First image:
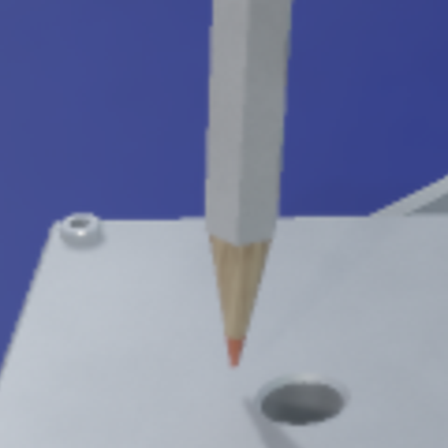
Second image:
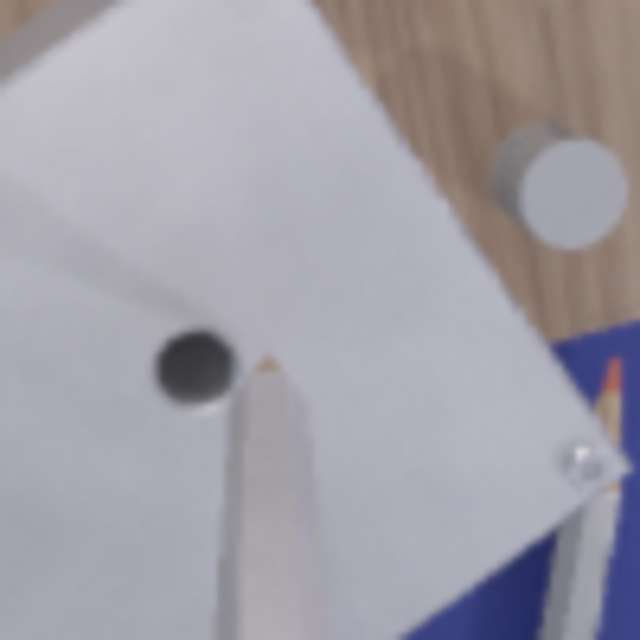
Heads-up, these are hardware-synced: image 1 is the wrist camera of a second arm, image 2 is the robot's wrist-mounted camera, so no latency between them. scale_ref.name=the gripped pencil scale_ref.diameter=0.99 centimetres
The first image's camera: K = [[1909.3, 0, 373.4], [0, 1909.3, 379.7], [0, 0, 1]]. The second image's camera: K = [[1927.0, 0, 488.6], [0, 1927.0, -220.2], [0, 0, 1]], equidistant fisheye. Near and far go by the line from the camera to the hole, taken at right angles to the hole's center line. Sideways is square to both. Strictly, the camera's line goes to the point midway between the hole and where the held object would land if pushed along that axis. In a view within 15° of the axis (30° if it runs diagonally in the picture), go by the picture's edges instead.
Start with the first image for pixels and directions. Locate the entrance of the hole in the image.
[302, 398]
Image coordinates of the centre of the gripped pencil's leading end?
[234, 366]
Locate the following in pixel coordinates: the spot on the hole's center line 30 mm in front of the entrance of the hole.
[289, 193]
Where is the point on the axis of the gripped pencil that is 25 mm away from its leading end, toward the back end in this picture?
[242, 208]
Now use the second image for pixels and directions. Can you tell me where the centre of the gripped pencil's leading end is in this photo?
[268, 358]
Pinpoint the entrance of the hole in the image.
[196, 371]
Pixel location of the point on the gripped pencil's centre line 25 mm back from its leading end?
[269, 409]
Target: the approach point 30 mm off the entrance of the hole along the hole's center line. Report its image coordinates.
[228, 438]
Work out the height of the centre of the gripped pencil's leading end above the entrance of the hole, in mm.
2.9
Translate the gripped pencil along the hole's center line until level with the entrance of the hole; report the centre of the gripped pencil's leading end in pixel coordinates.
[265, 353]
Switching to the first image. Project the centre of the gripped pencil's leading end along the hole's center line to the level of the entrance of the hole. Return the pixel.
[235, 384]
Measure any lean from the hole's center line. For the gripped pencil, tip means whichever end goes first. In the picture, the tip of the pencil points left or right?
left
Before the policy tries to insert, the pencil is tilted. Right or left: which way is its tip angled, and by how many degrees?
Left, 6 degrees
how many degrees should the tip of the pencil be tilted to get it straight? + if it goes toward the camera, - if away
+7°
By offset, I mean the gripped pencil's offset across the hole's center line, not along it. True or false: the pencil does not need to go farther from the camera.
True
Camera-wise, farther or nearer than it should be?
Farther
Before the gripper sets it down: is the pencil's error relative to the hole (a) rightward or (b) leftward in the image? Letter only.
b
